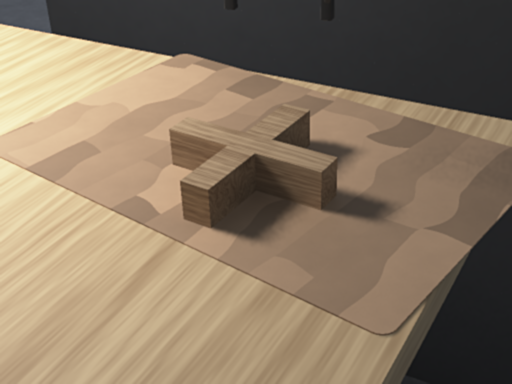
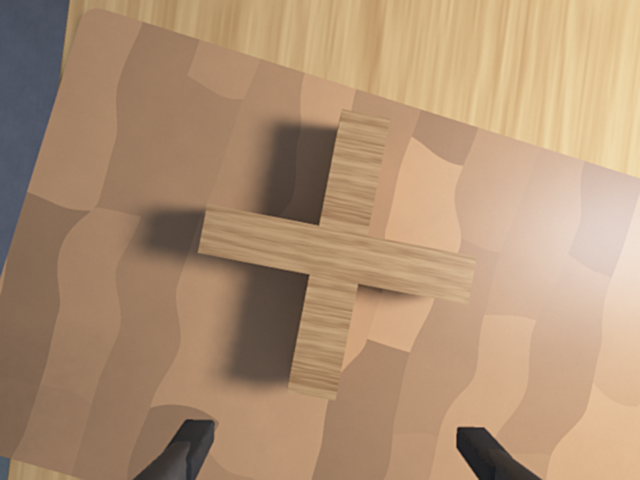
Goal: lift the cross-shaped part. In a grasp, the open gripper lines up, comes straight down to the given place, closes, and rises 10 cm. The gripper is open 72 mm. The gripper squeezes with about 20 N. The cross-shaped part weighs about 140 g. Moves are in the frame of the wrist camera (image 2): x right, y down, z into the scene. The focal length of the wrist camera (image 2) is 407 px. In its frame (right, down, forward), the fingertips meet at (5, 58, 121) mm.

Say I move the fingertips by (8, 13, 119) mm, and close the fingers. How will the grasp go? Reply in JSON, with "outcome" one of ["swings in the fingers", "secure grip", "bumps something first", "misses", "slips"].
{"outcome": "secure grip"}

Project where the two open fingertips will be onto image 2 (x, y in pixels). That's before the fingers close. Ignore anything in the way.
(281, 358) and (402, 362)

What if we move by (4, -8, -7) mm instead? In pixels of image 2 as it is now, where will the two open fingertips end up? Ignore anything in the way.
(224, 413) and (479, 420)

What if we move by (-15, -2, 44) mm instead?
(206, 375) and (383, 380)

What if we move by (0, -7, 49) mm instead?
(245, 359) and (416, 364)

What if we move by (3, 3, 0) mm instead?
(225, 441) and (466, 447)
